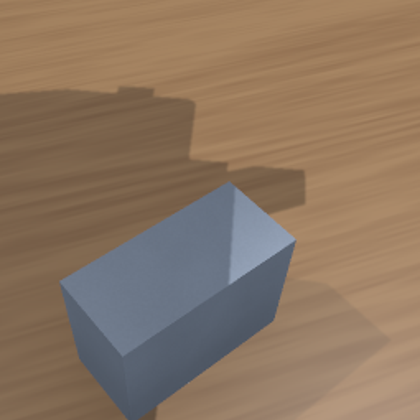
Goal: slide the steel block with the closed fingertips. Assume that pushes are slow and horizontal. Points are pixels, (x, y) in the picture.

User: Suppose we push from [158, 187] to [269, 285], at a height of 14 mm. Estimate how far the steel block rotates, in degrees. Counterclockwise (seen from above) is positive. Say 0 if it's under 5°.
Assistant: -40
